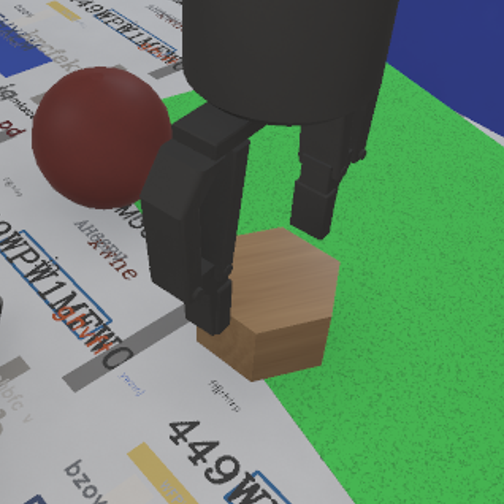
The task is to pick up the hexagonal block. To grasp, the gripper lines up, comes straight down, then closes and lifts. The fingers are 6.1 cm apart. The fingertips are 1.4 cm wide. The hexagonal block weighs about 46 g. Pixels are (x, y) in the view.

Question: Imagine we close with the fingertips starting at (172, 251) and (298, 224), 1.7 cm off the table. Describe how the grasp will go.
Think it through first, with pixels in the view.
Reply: Way in: clear.
Between the pads: nothing. They close 0.5 cm to the side of it.
Answer: The fingers miss it, and close on air.
